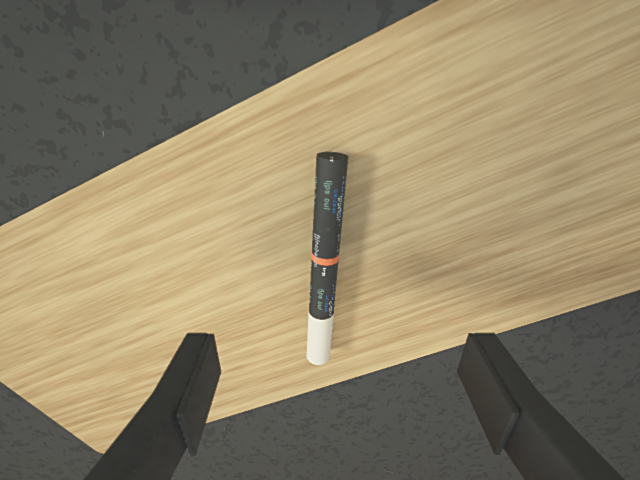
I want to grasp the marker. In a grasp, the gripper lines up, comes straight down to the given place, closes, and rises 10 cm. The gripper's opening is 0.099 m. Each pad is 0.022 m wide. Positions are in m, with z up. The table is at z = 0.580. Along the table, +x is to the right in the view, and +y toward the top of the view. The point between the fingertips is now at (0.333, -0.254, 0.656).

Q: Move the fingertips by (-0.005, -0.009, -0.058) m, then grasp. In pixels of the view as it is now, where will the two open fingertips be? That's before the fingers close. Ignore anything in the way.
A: (238, 285) and (411, 285)

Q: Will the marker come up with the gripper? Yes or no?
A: No

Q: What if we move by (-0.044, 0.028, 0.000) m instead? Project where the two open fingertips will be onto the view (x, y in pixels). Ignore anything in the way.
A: (85, 299) and (357, 299)

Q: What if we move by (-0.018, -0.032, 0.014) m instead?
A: (175, 435) and (415, 434)

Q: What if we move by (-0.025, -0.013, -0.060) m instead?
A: (206, 288) and (375, 288)

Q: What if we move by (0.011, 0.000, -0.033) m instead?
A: (258, 300) and (458, 300)
